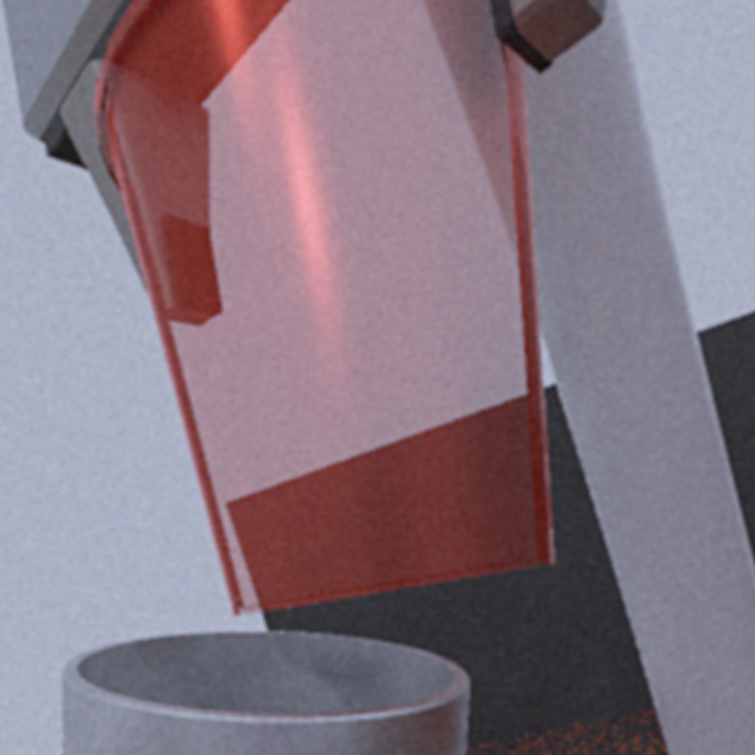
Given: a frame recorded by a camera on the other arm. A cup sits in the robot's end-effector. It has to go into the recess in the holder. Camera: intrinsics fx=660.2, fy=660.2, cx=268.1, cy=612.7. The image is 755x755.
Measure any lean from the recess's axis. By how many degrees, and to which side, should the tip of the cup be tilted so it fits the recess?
11° to the left
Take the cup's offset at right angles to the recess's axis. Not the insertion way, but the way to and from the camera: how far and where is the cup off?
7.3 mm too far from the camera
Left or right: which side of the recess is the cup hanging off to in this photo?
right
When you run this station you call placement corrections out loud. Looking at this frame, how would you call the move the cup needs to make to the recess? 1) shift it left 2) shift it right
1
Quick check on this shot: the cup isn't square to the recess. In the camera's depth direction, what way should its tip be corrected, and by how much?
Away from the camera, 6°
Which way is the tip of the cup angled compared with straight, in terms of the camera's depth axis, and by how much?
Toward the camera, 6°
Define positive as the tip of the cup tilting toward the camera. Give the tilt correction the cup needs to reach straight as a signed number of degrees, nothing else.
-6
